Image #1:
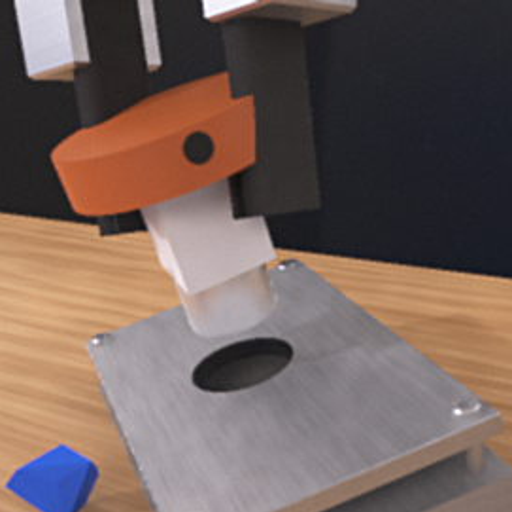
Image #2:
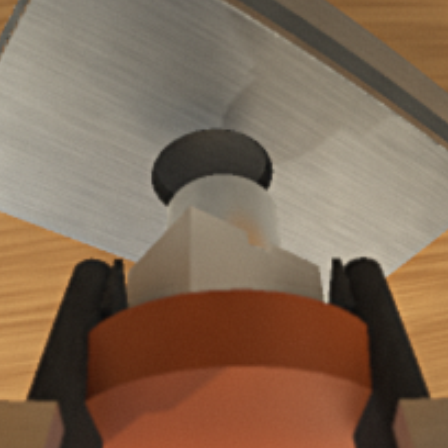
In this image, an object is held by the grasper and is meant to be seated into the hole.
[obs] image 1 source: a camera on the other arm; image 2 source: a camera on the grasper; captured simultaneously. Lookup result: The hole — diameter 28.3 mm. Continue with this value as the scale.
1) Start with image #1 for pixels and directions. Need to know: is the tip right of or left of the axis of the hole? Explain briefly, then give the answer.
Tip at (235, 315), hole at (242, 363)
Gap along the axis ≈ 14.3 mm
Pushed straight in, it lands at (249, 360)
Its miss has a component of 7.8 px right
Scale that way ≈ 3.54 px/mm
Offset = 7.8 / 3.54 = 2.2 mm
Answer: right
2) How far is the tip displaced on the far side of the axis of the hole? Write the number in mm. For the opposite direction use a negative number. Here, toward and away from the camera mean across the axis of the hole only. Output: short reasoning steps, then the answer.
Image #1: tip at (235, 315), hole at (242, 363)
Image #2: tip at (221, 212), hole at (212, 176)
Let g be the gap along the axis, d the offset away from image #1's camera, and s the offset to the right in image #1
s ≈ 2.2 mm
In image #1 it looks 13.1 mm out along the axis: 0.9 g + 0.44 d = 13.1
In image #2 it looks 8.2 mm out along the axis: 0.67 g - 0.56 d - 0.48 s = 8.2
Solving: g = 14.3 mm, d = 0.6 mm
Answer: 0.6
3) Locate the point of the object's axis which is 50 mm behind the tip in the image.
(170, 136)
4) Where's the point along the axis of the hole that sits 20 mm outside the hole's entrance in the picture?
(222, 300)
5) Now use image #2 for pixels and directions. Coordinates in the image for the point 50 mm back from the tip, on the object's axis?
(229, 415)
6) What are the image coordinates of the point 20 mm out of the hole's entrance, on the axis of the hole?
(218, 237)
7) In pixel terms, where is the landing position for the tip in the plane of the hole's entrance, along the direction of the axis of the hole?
(217, 170)
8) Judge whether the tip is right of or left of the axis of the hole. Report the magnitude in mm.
right, 1.3 mm
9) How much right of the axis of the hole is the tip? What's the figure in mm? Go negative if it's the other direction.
1.3
